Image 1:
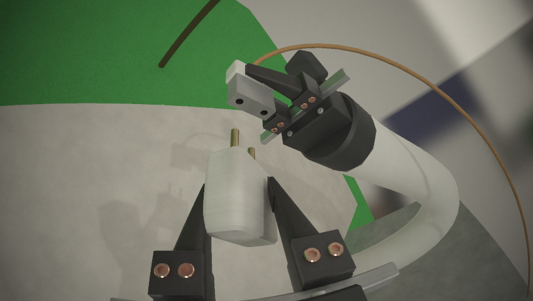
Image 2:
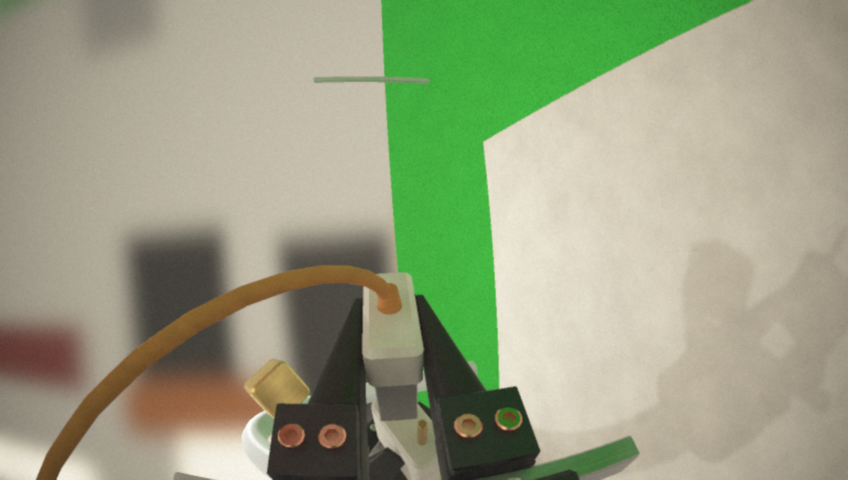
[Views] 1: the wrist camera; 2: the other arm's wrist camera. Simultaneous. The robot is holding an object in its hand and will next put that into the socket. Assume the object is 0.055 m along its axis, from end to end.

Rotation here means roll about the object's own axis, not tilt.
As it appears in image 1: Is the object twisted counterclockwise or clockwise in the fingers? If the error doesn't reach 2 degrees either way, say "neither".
Counterclockwise
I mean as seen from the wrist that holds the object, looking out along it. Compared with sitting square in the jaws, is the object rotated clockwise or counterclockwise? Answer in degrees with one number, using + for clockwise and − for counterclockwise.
-27
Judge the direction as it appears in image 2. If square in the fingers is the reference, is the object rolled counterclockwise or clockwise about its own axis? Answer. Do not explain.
Clockwise
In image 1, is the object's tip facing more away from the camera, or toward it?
Away
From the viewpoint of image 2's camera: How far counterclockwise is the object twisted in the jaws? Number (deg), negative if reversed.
-27
